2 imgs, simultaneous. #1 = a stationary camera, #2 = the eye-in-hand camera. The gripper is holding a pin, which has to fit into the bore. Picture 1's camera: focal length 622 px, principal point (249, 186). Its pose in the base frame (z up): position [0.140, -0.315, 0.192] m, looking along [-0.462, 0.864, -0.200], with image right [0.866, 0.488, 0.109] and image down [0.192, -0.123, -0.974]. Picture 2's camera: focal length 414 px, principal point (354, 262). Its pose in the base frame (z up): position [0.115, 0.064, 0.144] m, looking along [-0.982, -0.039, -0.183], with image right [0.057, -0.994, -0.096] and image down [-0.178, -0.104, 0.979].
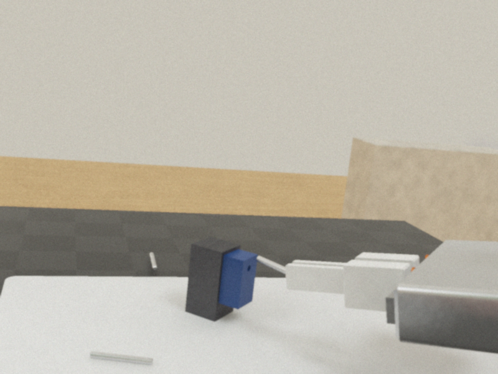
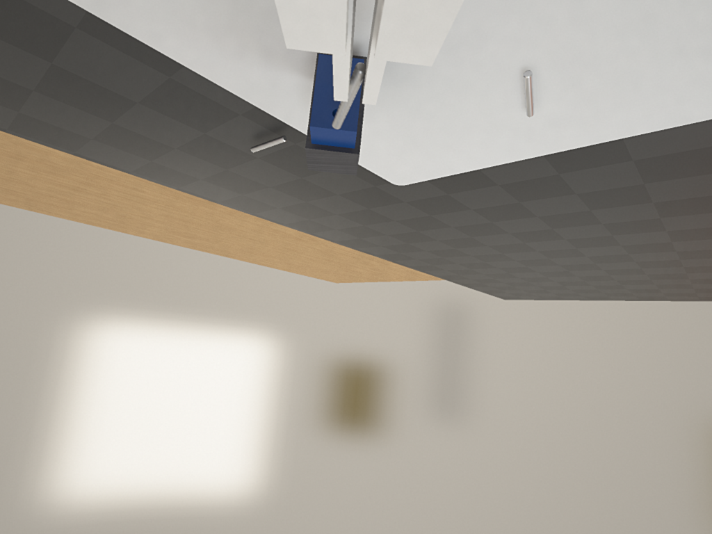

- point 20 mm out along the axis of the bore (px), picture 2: (338, 87)
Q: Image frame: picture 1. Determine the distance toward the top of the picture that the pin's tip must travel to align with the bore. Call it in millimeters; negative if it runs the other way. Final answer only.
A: -8.6
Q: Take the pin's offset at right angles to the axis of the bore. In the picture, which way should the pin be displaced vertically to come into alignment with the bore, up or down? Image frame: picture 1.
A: Down
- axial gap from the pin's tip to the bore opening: 6.6 mm
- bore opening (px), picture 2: (337, 113)
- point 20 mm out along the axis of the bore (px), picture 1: (273, 275)
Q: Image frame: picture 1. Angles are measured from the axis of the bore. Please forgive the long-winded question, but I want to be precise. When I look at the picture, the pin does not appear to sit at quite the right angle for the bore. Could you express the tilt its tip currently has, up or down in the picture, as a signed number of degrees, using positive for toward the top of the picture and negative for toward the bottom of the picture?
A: +7°
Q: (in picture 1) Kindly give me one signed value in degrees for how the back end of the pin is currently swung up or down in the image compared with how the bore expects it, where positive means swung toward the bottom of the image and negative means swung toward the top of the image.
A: +7°
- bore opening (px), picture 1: (249, 268)
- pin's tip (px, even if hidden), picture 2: (336, 125)
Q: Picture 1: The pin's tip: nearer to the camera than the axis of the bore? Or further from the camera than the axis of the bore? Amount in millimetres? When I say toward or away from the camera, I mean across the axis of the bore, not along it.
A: nearer, 3.7 mm
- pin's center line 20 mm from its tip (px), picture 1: (279, 267)
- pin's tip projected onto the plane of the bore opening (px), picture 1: (250, 256)
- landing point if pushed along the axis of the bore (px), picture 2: (336, 132)
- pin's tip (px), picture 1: (258, 258)
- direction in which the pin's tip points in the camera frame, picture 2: [-0.27, 0.20, 0.94]
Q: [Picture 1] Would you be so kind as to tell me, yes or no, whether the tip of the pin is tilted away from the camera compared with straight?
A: Yes
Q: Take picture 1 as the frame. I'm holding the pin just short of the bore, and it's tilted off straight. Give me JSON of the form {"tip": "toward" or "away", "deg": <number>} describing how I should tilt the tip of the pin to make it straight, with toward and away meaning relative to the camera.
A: {"tip": "toward", "deg": 10}
